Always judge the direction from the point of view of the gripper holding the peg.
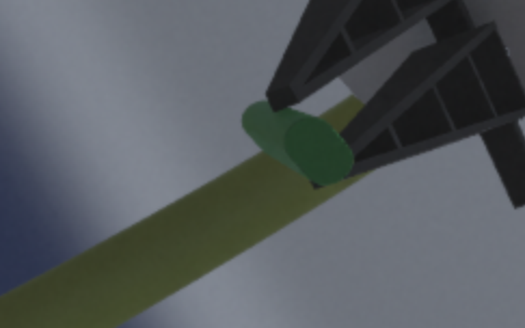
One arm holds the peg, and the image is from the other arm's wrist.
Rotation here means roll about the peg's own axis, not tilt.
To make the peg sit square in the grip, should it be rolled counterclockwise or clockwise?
Counterclockwise
